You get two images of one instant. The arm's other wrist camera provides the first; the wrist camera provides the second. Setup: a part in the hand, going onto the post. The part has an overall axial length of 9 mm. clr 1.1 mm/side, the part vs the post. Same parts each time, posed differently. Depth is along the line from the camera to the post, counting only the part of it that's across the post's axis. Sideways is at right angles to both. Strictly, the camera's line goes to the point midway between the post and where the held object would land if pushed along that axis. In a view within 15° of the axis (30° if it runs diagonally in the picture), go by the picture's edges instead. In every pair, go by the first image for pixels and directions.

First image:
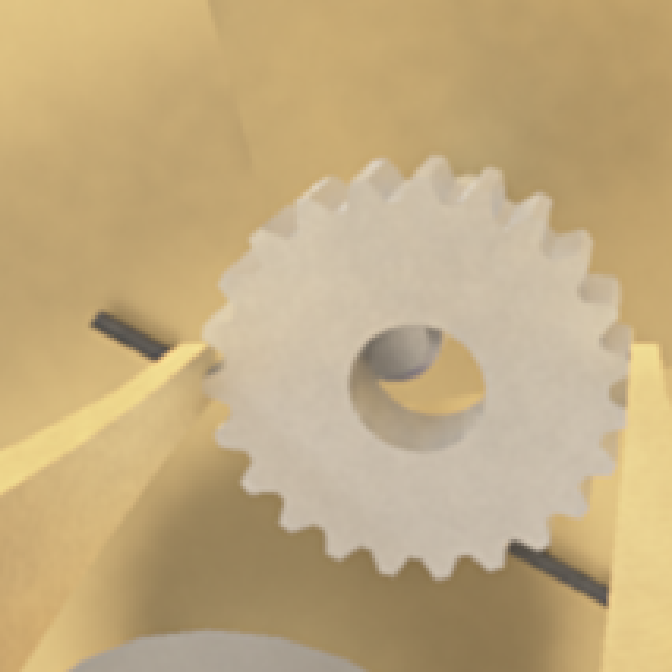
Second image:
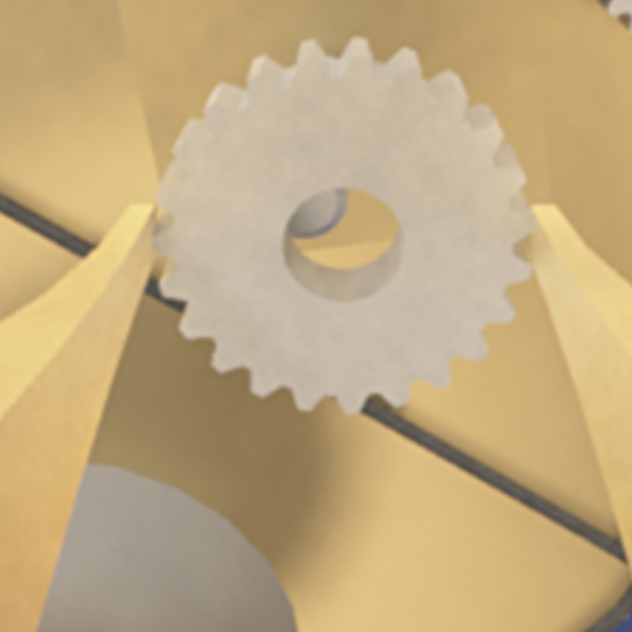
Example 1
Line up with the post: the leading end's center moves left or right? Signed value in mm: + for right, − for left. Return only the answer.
-4.5

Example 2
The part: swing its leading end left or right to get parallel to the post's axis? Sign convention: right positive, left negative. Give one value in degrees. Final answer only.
1

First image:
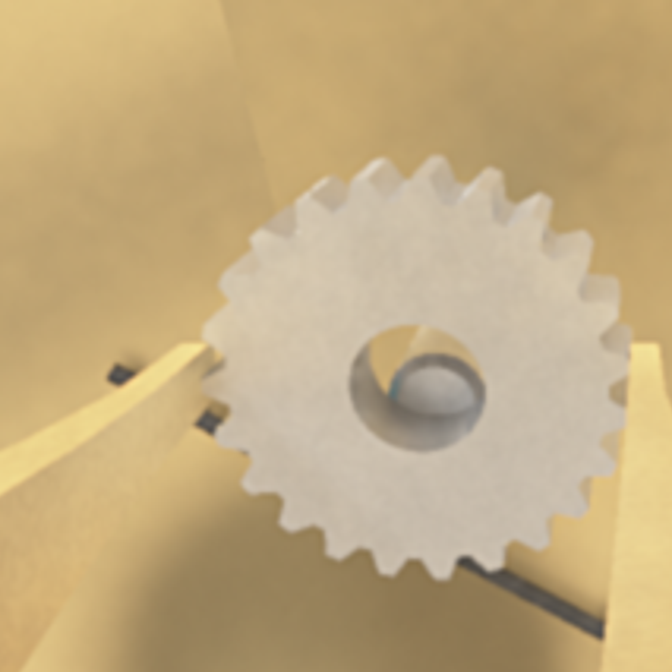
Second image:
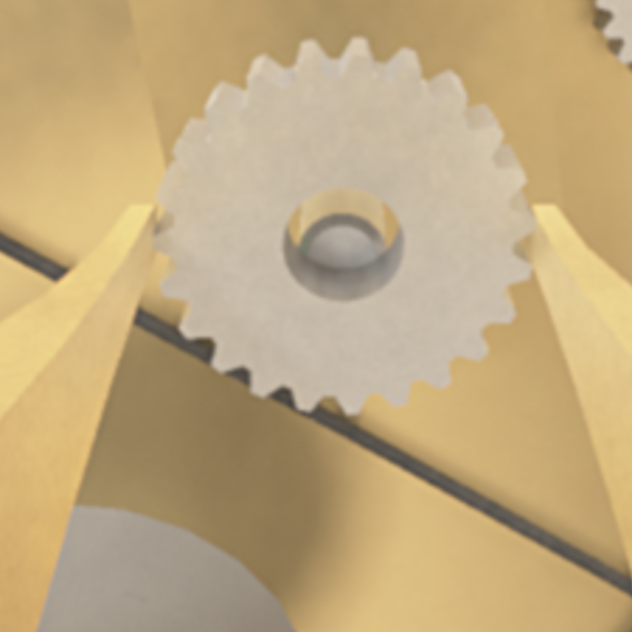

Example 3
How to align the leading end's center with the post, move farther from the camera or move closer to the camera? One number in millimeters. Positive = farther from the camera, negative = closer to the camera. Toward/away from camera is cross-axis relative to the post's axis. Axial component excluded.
4.4

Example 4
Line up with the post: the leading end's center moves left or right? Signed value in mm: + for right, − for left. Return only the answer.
2.1

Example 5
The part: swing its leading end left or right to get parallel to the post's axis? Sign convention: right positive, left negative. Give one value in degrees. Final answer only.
0

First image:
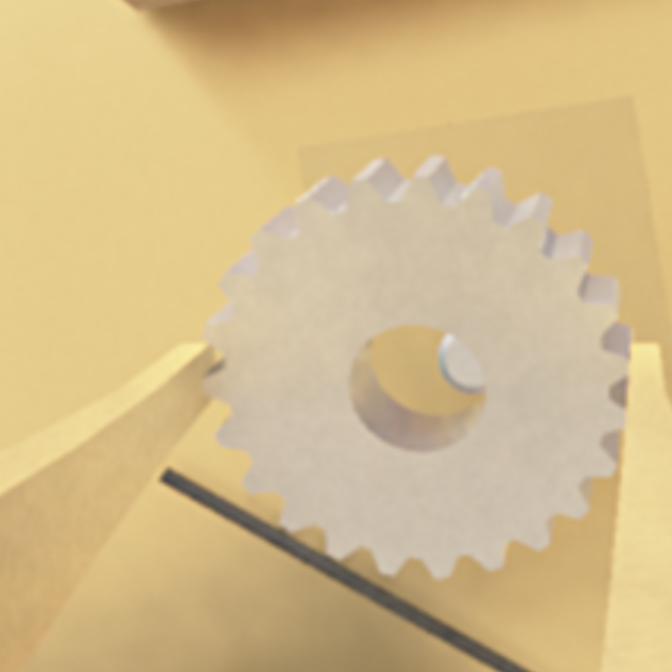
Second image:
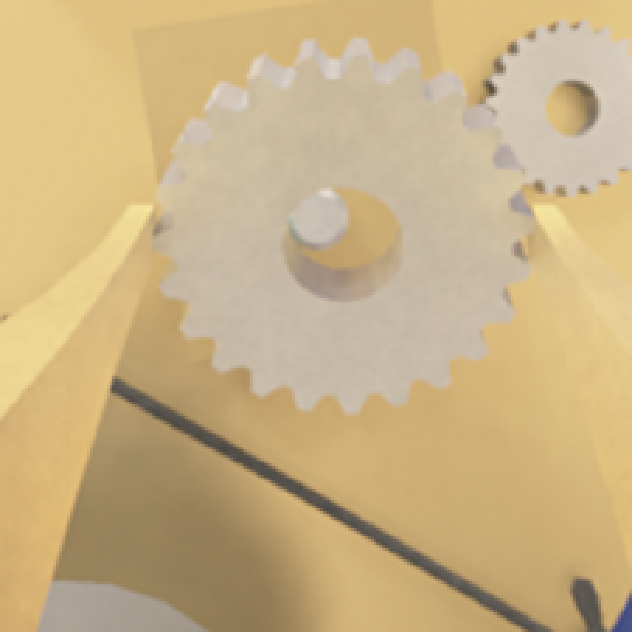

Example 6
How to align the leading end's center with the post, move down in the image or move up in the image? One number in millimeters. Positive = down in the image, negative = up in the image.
2.0

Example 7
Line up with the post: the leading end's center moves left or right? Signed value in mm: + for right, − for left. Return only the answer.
0.0

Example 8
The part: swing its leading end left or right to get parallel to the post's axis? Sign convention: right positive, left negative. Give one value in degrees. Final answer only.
-4

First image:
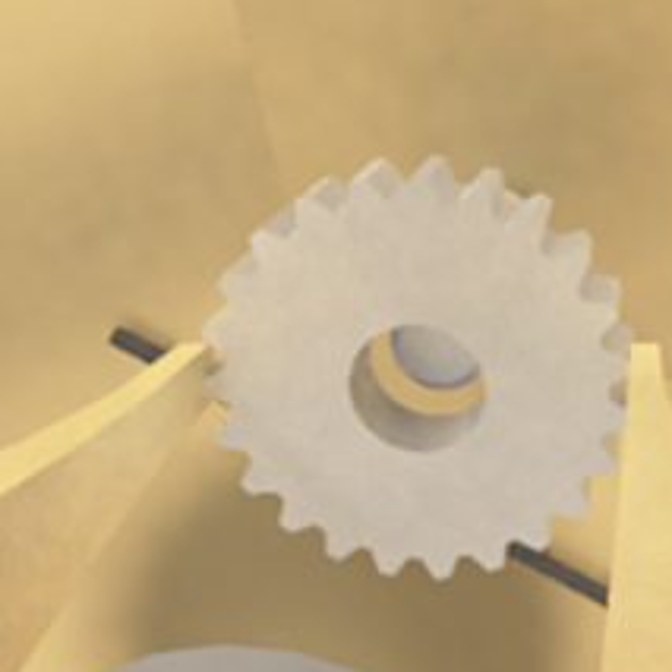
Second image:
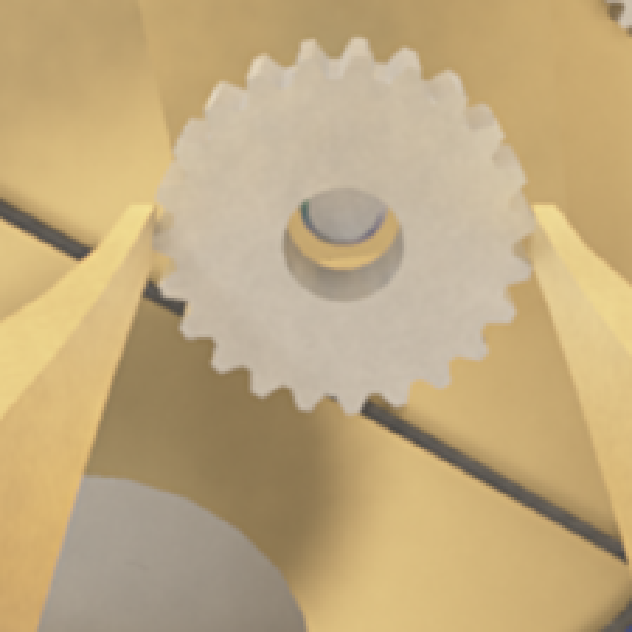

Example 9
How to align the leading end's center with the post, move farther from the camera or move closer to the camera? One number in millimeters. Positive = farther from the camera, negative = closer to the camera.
0.0

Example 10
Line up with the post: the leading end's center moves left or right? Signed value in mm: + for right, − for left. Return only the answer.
0.0

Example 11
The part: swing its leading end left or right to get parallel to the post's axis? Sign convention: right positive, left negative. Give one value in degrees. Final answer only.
0

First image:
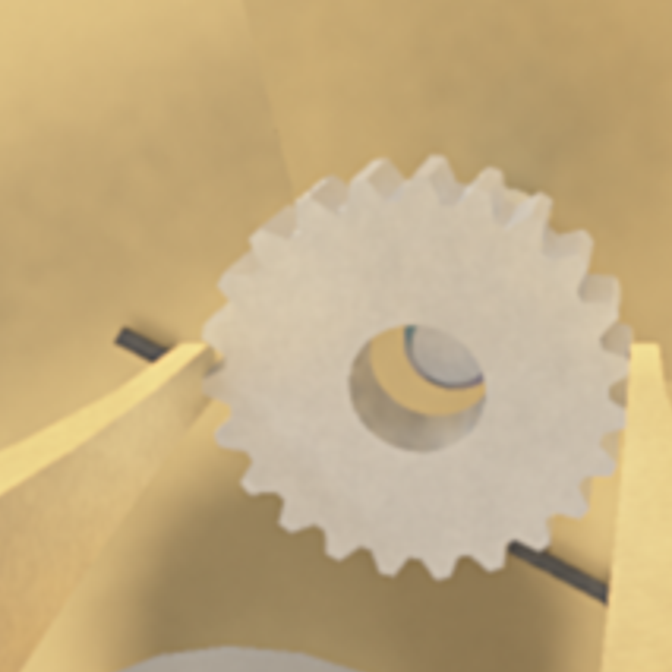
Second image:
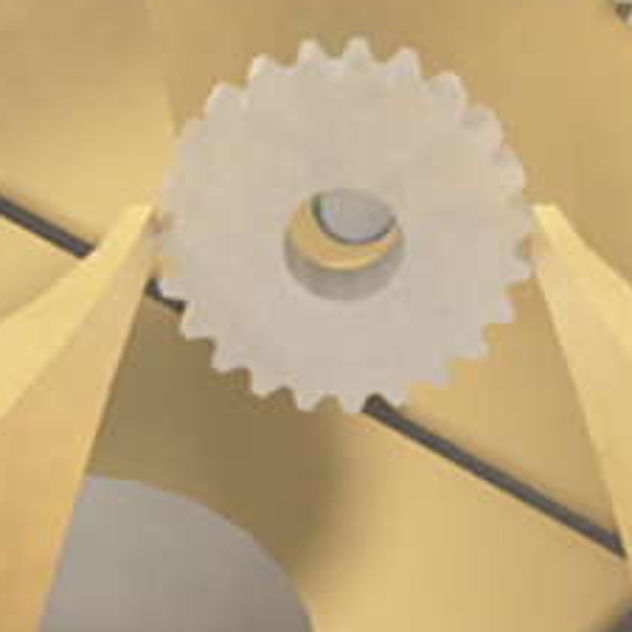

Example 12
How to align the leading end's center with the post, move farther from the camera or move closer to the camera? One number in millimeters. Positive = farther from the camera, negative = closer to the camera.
-0.9

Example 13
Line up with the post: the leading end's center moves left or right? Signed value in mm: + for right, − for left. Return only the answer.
1.1

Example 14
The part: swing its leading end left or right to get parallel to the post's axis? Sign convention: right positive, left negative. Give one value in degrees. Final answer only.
0

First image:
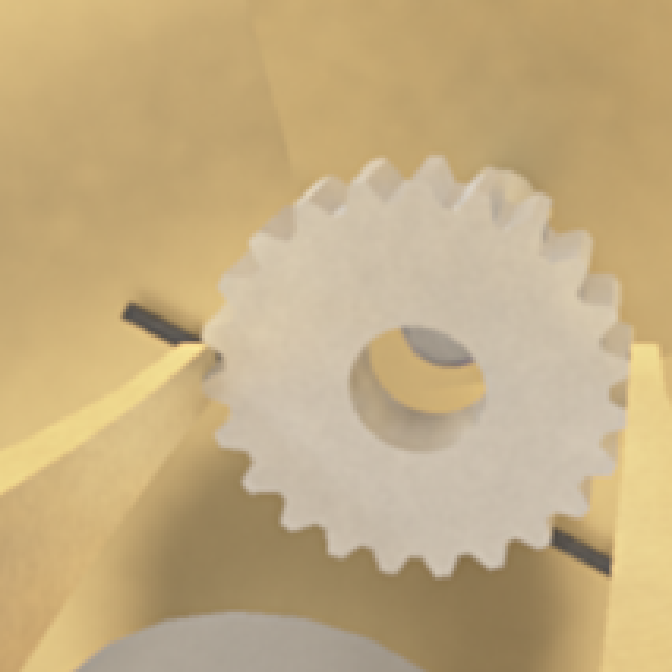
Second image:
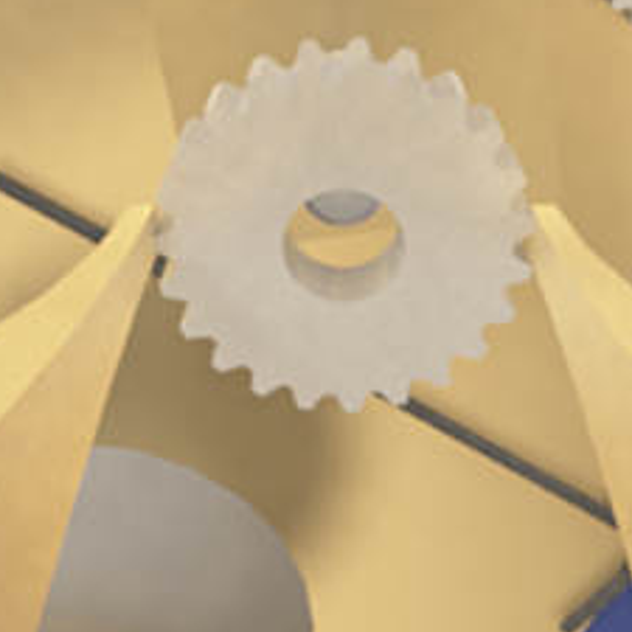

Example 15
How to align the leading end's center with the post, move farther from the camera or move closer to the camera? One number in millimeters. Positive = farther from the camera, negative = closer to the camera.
0.1

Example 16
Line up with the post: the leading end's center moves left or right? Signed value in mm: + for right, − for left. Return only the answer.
0.0

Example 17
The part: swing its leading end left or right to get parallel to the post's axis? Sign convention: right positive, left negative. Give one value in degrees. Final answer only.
0
